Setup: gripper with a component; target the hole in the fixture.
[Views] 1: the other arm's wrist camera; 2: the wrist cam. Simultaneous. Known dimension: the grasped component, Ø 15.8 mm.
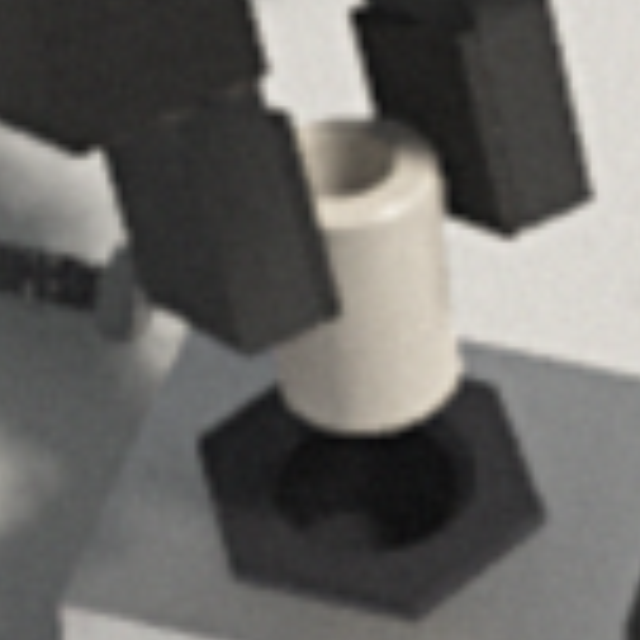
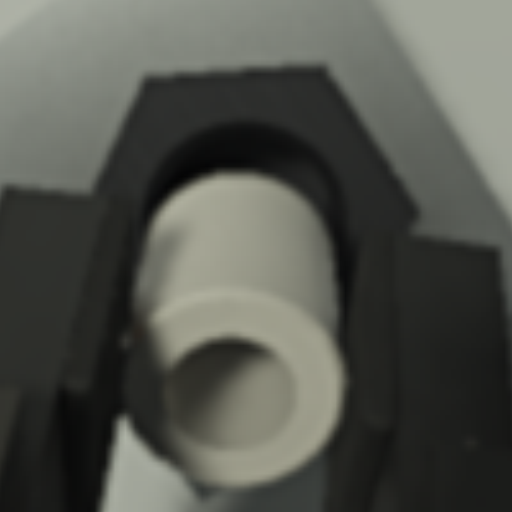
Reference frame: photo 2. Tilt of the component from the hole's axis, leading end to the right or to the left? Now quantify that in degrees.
1° left

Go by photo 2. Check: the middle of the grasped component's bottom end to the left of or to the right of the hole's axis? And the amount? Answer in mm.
0 mm

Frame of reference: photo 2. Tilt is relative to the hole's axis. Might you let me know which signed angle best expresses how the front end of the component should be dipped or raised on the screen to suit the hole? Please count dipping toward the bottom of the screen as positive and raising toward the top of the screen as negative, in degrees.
+9°

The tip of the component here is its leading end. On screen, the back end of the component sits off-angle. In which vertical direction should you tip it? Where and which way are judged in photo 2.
Up

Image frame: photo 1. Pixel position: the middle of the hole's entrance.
(369, 471)

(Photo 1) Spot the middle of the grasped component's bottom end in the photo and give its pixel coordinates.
(369, 371)

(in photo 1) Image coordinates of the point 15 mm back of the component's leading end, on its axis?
(351, 237)

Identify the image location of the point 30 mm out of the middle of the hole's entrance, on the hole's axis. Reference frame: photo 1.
(373, 233)

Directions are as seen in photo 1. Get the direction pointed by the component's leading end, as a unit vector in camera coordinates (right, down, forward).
[0.15, 0.74, 0.66]

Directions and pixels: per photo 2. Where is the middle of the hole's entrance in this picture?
(244, 223)

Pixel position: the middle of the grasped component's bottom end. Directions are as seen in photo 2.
(238, 262)

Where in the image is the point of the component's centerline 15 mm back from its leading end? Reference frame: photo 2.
(233, 344)

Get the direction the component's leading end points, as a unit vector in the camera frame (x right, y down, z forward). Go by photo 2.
[0.01, -0.48, 0.88]

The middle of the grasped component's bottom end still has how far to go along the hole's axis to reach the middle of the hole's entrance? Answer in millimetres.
13 mm

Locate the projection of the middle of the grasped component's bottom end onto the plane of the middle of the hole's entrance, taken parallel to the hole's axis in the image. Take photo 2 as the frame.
(243, 226)

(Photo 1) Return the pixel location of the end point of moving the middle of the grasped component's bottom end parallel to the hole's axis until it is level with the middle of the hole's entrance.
(367, 469)

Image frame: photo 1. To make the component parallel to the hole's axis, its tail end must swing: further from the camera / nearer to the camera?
nearer
